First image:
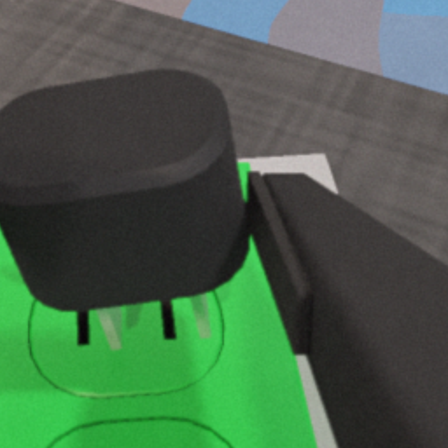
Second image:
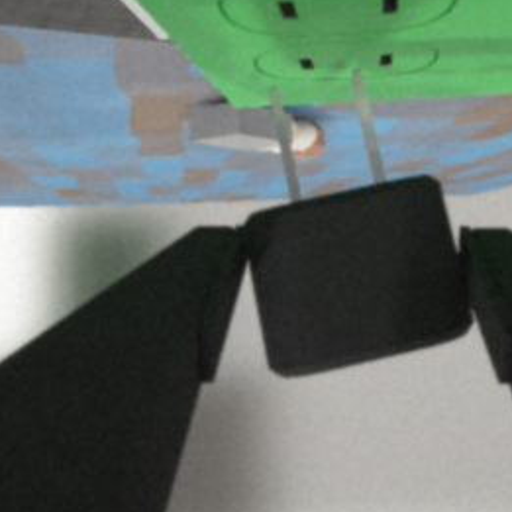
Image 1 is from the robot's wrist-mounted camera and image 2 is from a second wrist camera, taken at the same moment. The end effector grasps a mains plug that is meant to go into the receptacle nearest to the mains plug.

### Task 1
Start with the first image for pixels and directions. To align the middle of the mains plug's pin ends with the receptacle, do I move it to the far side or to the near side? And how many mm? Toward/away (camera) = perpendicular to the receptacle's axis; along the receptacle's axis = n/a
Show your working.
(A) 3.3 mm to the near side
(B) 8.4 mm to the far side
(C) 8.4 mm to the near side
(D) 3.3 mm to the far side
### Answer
The first image: tip at (160, 325), receptacle at (125, 322)
The second image: tip at (314, 82), receptacle at (346, 62)
Let g be the gap along the axis, d the offset away from the first image's camera, and s the offset to the right in the first image
s ≈ 5.1 mm
In the first image it looks -0.7 mm out along the axis: 0.56 g + 0.83 d - 0.03 s = -0.7
In the second image it looks 2.9 mm out along the axis: 0.97 g + 0.26 d - 0.01 s = 2.9
Solving: g = 3.9 mm, d = -3.3 mm
So: D
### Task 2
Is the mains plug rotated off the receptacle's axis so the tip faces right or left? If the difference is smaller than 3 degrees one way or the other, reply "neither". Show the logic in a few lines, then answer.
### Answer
Tip at (160, 325)
30 mm back along its center line: (117, 186)
If it were straight, that would be at (158, 182)
The difference has a component of 41.8 px left
At about 8.18 px/mm, that's 41.8 / 8.18 = 5.1 mm
Its back end leans asin(5.1 / 30) = 10° that way, so its tip points right
So: right
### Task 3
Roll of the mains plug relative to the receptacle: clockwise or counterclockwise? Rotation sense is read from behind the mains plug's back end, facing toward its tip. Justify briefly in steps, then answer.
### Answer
Across its tip, its midline runs from (112, 331) to (209, 319)
Matched to the receptacle, that would run from (112, 333) to (209, 317)
So it's rolled about 3° clockwise
So: clockwise
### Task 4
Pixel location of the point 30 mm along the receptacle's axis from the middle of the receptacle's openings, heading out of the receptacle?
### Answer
(118, 185)
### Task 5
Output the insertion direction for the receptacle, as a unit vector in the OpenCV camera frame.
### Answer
[0.04, 0.79, 0.61]
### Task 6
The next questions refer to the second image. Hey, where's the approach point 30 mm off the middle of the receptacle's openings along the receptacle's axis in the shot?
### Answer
(355, 254)
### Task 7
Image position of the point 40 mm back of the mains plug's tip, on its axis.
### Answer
(372, 347)
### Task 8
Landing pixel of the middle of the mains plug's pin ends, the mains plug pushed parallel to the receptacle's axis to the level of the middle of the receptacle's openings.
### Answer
(313, 58)
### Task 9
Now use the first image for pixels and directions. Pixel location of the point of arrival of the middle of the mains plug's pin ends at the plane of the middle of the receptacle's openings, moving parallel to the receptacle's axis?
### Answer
(160, 340)
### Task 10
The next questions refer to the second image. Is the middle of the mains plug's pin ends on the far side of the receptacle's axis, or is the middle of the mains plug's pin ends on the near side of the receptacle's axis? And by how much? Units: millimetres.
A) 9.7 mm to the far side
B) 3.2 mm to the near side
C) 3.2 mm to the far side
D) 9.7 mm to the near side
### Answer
B
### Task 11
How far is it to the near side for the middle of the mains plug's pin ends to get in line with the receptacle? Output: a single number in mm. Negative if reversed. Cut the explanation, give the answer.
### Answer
-3.2
